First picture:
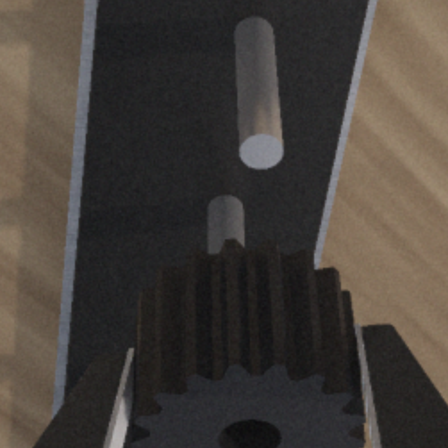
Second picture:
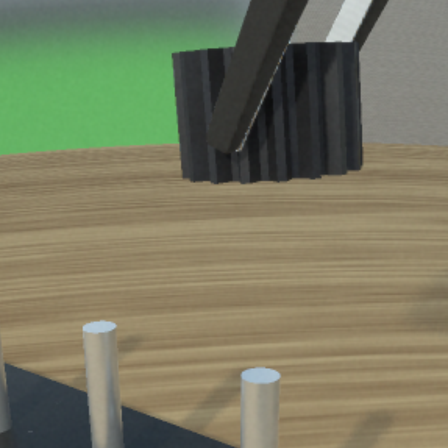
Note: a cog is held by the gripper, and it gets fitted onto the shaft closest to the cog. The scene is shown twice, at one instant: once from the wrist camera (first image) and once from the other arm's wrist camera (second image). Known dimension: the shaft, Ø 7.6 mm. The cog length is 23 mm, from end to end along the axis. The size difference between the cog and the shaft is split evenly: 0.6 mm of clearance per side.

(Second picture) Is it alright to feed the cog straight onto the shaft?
Not yet. Swing the cog's rear end 5° to the right and 2° toward the viewer, pivoting on its leading end. Move the cog 1.3 mm to the left and 3.8 mm toward the viewer. Then slide it straight on.
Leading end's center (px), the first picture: [244, 312]
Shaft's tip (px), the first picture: [261, 151]
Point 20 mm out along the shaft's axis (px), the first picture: [266, 226]
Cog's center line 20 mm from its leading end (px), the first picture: [249, 423]
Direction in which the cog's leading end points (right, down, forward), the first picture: [-0.08, -0.65, 0.76]
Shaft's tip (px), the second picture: [260, 375]
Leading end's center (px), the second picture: [272, 169]
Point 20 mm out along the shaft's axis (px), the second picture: [262, 275]
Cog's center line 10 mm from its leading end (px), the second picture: [269, 115]
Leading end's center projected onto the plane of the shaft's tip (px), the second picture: [267, 367]
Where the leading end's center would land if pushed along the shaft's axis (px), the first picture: [238, 155]
